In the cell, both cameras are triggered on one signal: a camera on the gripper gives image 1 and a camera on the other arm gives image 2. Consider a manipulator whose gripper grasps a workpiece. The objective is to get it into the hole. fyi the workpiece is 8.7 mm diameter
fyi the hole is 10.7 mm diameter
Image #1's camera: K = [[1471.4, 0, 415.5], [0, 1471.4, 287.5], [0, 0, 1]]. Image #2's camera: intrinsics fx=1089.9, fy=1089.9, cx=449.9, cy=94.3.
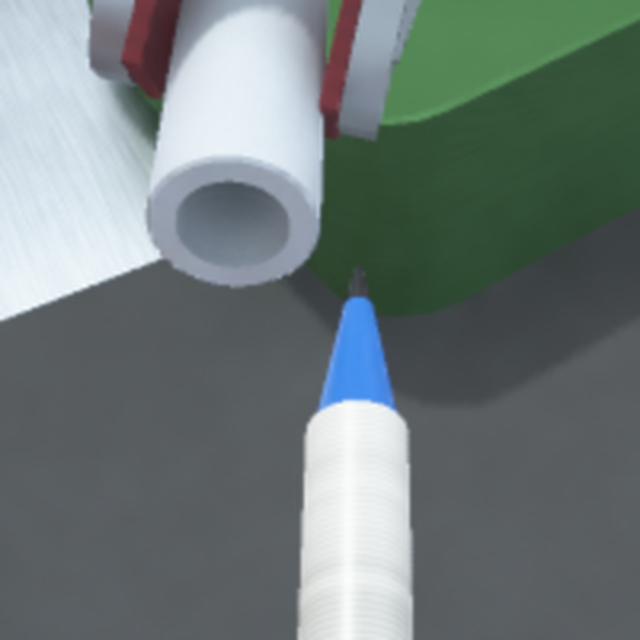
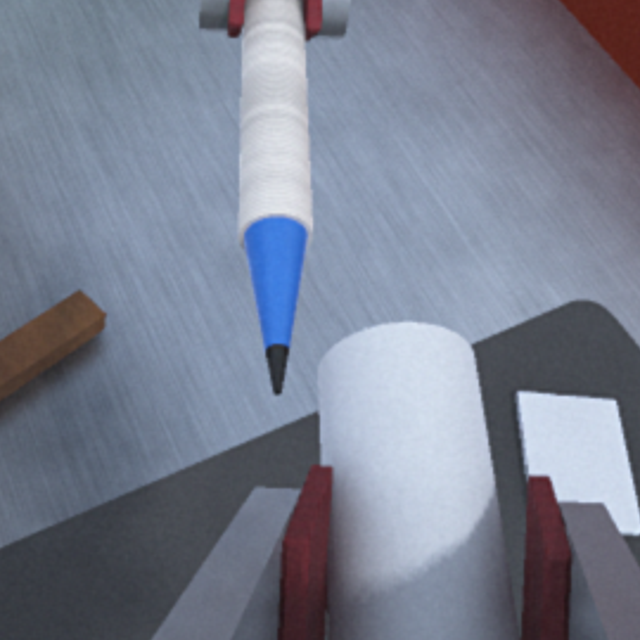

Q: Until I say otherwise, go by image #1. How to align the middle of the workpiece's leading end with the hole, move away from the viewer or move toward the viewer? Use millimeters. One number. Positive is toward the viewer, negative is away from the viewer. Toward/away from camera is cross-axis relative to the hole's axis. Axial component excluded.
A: 4.5
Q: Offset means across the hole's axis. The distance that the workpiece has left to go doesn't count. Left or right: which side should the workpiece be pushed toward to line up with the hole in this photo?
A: left
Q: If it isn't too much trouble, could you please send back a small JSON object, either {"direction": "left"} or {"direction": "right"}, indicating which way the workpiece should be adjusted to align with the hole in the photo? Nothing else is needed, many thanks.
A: {"direction": "left"}
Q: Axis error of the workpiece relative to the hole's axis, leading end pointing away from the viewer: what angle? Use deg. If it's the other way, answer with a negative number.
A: 0.0
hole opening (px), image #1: (232, 225)
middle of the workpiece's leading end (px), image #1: (358, 269)
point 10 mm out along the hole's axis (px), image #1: (225, 301)
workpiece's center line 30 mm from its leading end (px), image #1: (356, 523)
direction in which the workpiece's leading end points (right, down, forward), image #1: [-0.02, -0.69, 0.72]
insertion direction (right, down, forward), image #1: [-0.02, -0.69, 0.72]
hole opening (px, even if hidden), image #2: (396, 365)
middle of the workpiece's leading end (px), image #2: (277, 393)
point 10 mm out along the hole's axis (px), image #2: (388, 286)
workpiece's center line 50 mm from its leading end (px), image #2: (274, 69)
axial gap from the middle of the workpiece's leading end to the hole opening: 0.1 mm
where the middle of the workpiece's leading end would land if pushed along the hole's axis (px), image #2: (277, 394)
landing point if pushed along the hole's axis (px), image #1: (358, 268)
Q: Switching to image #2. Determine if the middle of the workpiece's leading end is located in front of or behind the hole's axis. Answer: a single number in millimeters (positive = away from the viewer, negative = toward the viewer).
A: 3.5
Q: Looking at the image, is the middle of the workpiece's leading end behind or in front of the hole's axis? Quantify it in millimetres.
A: behind, 3.5 mm
